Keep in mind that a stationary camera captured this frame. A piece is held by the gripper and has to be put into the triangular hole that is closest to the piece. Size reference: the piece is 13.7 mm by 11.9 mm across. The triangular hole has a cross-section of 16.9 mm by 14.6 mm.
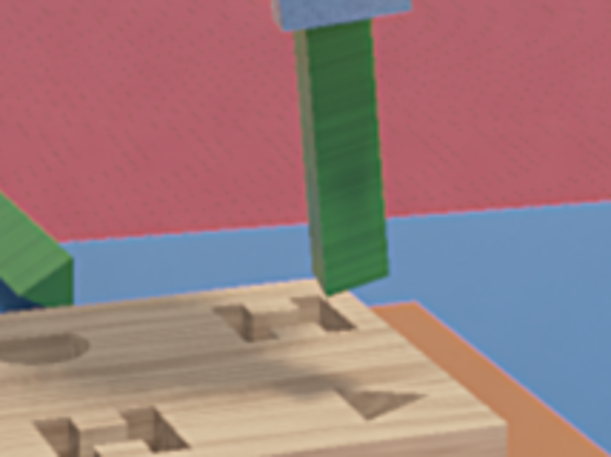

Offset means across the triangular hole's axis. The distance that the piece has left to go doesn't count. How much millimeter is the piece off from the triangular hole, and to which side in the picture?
5.6 mm to the left
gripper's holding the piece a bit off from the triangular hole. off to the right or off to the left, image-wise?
to the left
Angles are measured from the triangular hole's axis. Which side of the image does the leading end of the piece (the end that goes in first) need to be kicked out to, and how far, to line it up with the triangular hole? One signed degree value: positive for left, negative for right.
4°
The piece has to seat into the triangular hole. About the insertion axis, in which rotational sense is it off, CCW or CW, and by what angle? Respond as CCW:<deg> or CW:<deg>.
CW:10
